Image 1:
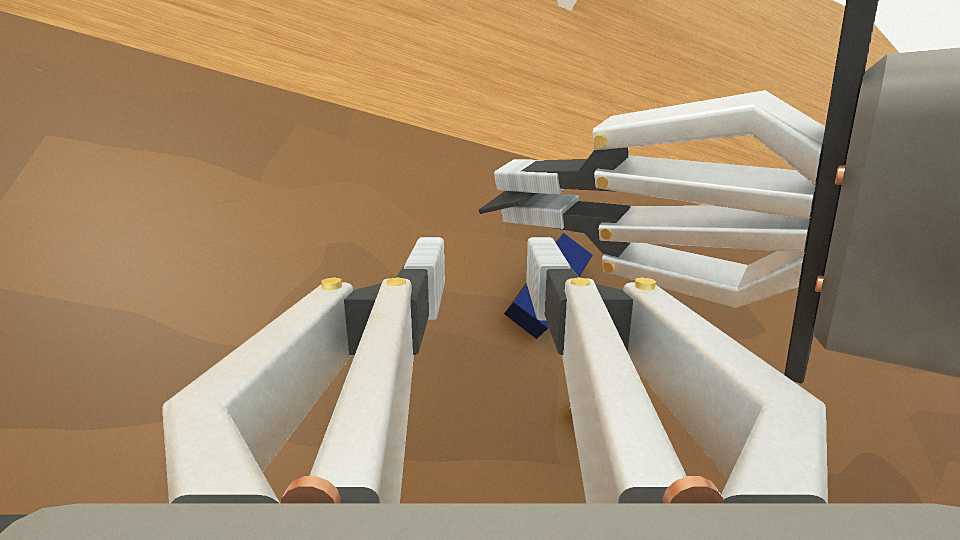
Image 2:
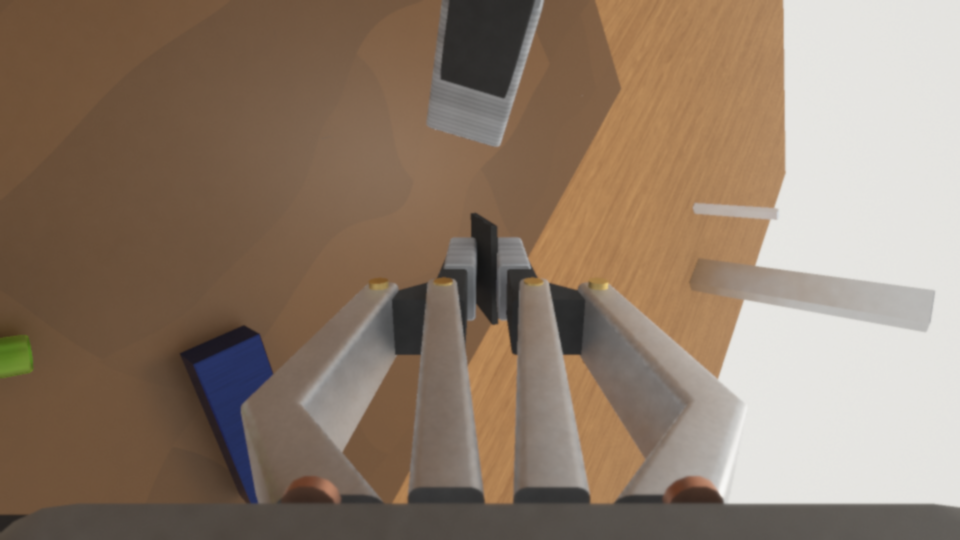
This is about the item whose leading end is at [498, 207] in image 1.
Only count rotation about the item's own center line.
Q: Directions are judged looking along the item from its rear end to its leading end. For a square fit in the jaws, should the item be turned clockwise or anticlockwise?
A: anticlockwise
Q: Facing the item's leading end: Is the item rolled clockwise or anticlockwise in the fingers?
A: anticlockwise
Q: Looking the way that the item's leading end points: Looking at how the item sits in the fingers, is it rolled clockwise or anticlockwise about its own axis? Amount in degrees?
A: 15.7° clockwise
